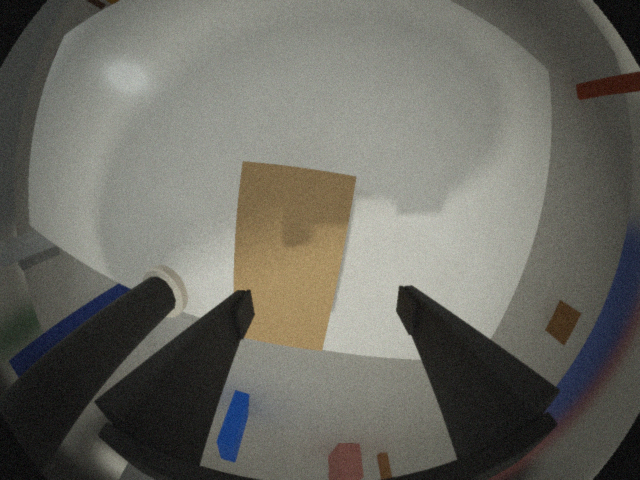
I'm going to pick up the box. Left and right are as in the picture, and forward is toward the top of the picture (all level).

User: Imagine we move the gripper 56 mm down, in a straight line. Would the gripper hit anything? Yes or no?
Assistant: No

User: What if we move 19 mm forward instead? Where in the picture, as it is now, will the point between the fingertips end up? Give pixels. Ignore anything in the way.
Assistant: (325, 270)

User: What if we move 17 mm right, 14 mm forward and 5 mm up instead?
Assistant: (358, 283)

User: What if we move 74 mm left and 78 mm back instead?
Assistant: (227, 382)

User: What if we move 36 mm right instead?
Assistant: (389, 300)

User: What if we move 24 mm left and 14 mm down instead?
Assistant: (285, 290)

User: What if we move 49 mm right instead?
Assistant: (410, 299)

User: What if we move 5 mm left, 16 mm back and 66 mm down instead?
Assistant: (317, 279)

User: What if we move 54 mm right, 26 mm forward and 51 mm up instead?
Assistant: (480, 299)
